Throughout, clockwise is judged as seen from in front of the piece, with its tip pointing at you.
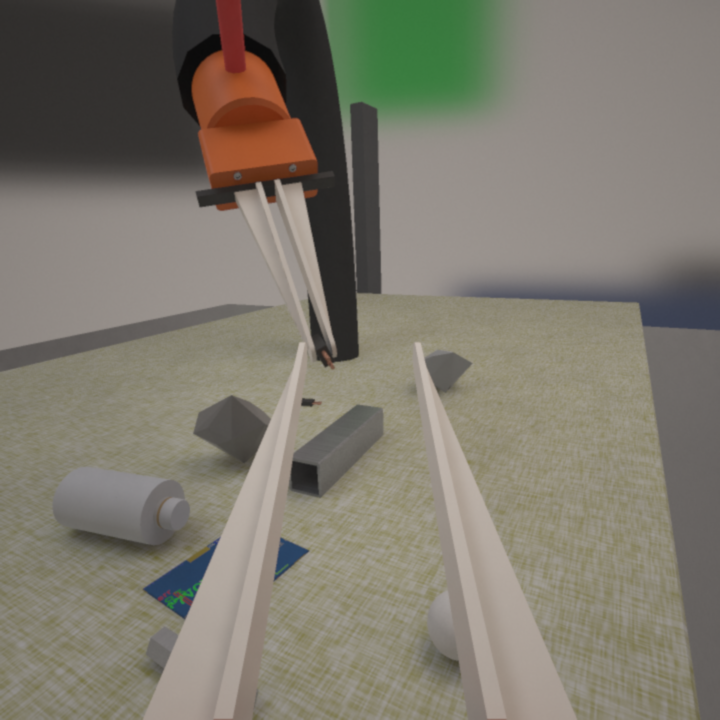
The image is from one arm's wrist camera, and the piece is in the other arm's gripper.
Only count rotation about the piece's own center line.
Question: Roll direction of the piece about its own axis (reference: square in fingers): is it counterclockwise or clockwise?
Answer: Counterclockwise
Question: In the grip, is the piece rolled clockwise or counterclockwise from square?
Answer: Counterclockwise
